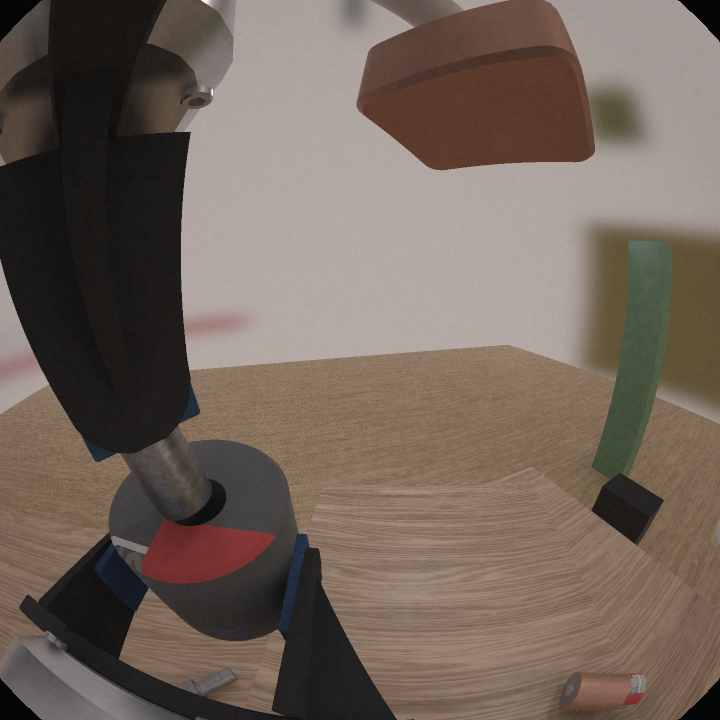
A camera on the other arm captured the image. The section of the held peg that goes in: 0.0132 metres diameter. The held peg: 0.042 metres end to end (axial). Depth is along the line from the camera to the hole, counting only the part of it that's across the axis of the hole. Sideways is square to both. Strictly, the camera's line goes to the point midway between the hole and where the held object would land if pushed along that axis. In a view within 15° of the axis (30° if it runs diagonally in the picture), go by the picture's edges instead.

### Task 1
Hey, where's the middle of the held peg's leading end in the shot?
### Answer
(187, 501)
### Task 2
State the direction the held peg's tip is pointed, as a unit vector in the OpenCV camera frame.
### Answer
[0.22, 0.92, 0.32]
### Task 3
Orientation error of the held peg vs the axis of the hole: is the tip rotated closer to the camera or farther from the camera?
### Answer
Closer
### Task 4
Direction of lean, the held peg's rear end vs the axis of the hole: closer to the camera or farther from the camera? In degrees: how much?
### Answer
Farther, 10°
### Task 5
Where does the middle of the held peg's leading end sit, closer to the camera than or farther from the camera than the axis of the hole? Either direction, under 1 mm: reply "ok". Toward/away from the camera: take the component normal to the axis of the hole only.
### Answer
Closer
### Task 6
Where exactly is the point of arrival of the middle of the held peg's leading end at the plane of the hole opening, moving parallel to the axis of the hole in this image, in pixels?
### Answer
(190, 508)
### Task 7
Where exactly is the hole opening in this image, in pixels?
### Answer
(194, 500)
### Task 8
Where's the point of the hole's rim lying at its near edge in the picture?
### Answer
(206, 522)
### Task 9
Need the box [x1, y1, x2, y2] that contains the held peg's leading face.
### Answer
[164, 483, 210, 520]
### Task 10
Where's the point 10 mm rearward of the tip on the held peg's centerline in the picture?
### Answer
(163, 463)
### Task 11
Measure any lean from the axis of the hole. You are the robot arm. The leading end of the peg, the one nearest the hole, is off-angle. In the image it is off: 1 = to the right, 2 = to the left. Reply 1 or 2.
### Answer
1
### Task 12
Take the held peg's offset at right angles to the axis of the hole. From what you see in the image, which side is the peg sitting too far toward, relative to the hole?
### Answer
The left
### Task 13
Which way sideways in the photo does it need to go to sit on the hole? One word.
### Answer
right
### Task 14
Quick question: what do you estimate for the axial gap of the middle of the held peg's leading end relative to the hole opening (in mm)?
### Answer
2.3 mm
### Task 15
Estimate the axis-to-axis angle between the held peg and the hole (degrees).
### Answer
13°
